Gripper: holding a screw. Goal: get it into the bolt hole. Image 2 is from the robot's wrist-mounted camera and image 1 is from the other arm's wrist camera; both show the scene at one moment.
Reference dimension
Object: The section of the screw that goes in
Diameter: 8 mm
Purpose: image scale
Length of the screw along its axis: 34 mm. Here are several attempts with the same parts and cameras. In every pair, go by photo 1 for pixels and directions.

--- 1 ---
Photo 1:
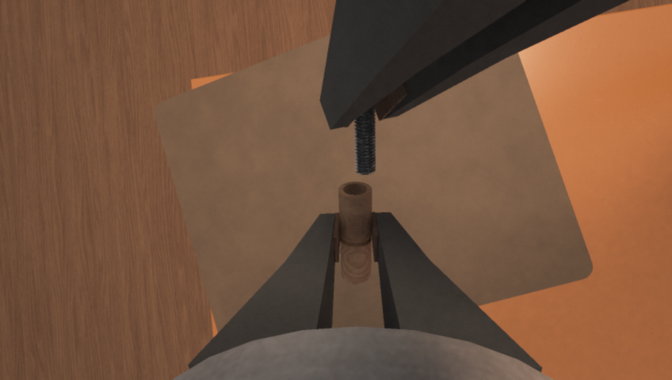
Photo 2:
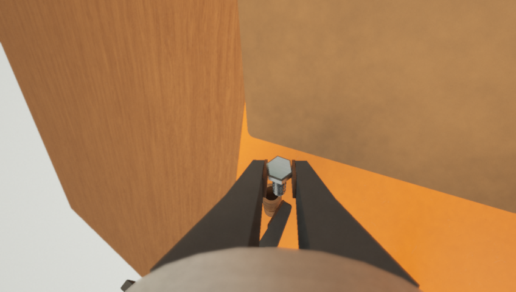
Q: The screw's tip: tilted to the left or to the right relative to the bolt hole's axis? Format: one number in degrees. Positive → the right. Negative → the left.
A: +1
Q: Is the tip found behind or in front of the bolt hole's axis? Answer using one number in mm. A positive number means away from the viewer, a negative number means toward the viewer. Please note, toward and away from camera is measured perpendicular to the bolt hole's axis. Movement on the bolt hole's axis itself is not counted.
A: +3
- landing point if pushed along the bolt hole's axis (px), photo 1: (365, 186)
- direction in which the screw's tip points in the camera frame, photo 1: [0.06, 0.90, 0.43]
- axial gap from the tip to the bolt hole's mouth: 6 mm

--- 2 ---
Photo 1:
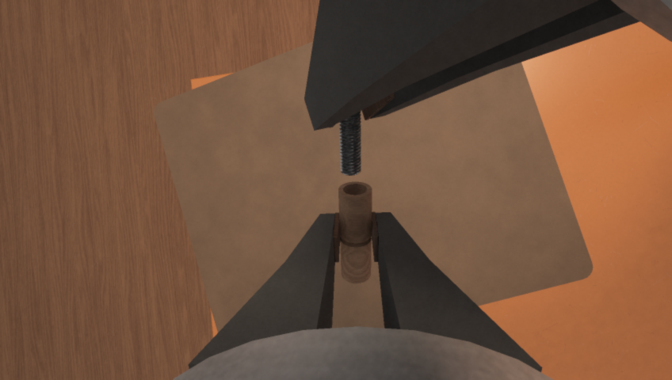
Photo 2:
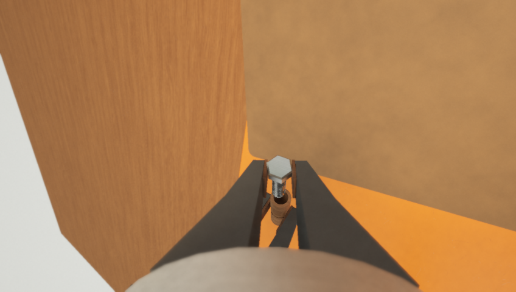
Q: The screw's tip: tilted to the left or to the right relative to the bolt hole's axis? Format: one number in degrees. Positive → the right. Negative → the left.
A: 0
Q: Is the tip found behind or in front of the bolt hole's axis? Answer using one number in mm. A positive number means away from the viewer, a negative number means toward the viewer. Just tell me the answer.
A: 0
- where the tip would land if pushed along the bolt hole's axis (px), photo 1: (351, 189)
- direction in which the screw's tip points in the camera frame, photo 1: [0.04, 0.88, 0.47]
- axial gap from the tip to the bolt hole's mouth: 8 mm

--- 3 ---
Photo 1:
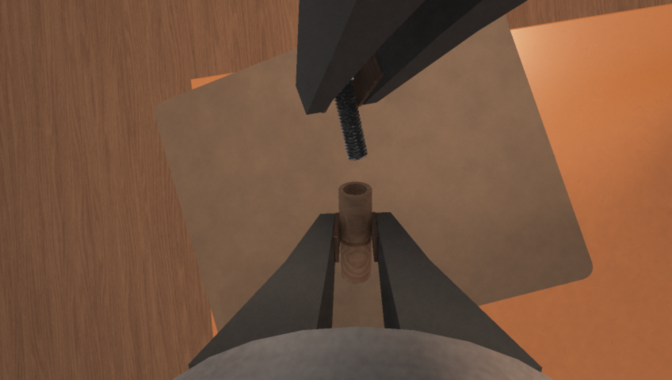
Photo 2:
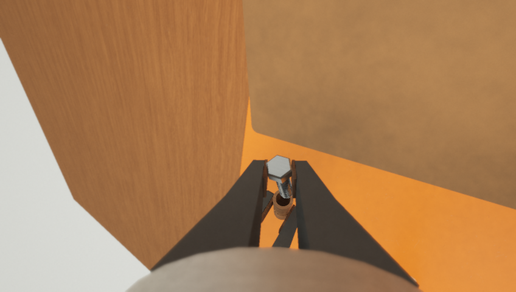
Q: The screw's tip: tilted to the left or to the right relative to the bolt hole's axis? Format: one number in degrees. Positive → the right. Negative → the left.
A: +11
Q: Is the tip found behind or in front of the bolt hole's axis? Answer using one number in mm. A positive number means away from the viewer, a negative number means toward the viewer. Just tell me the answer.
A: +2
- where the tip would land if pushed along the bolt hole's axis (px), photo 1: (358, 187)
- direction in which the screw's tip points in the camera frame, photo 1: [0.23, 0.89, 0.40]
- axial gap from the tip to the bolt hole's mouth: 13 mm

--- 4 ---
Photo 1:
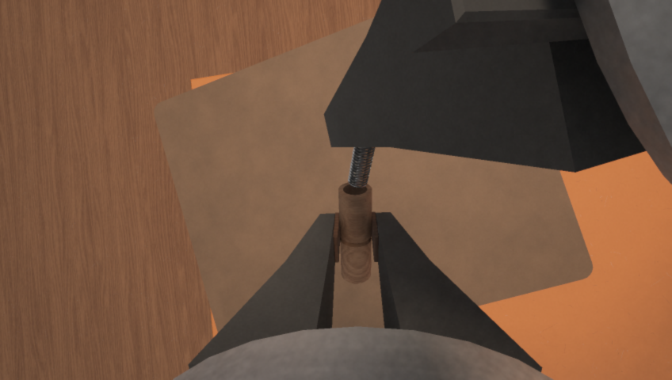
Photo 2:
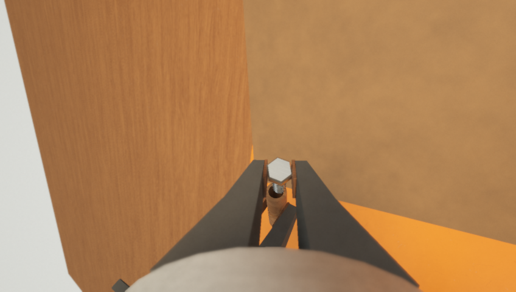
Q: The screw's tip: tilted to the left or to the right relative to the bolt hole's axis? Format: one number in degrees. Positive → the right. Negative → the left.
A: -9
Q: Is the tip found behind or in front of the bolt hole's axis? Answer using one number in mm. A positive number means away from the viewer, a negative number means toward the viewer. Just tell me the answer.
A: +2
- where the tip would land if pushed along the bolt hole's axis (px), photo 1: (357, 186)
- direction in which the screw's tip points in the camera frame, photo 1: [-0.10, 0.75, 0.65]
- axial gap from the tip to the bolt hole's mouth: 2 mm

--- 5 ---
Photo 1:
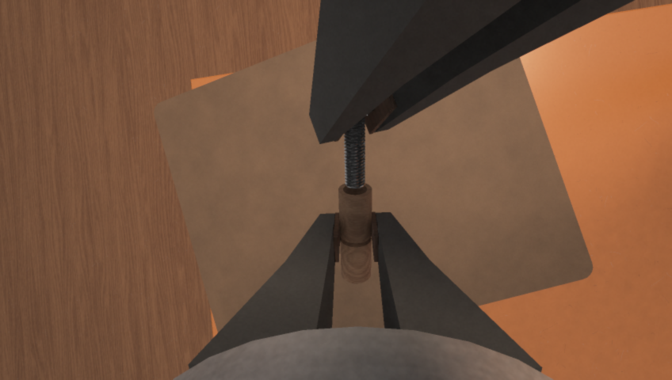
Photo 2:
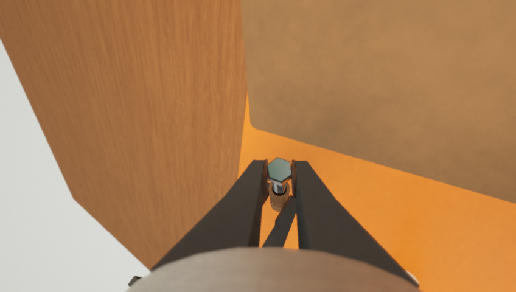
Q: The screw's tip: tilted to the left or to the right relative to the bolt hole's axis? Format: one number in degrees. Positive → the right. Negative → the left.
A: 0
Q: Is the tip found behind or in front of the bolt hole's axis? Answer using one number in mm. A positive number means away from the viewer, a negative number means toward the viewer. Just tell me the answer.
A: 0
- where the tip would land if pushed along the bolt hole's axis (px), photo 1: (355, 189)
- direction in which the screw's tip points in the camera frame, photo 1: [0.04, 0.88, 0.47]
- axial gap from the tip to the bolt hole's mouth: 2 mm
